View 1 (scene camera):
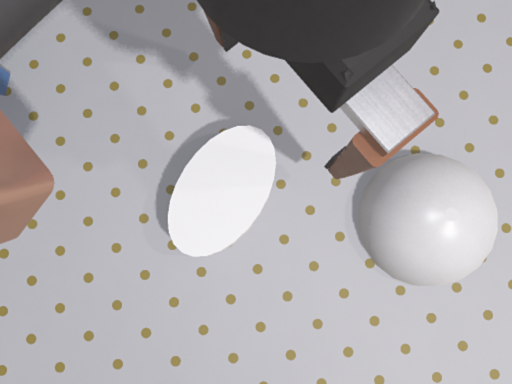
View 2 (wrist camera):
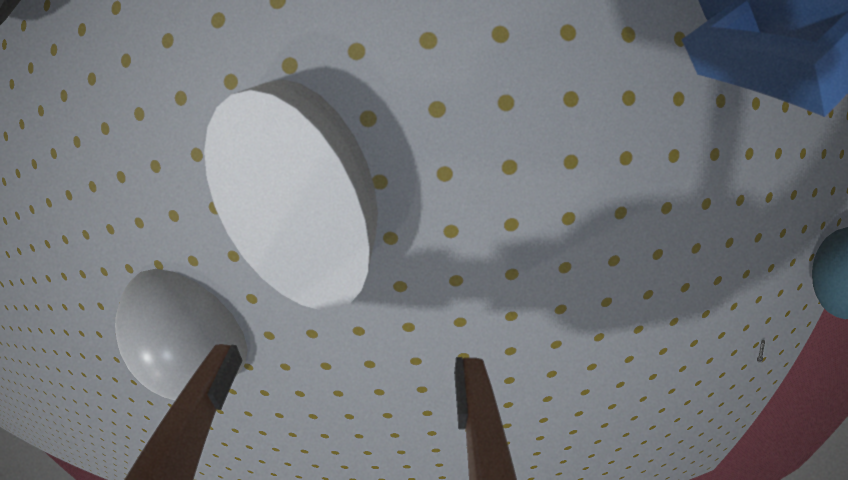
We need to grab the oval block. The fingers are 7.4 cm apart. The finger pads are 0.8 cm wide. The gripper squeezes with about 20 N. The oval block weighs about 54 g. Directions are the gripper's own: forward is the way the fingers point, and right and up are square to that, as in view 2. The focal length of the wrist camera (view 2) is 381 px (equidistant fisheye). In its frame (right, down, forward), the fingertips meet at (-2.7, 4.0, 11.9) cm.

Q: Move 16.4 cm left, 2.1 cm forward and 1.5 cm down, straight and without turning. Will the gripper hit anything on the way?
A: Yes
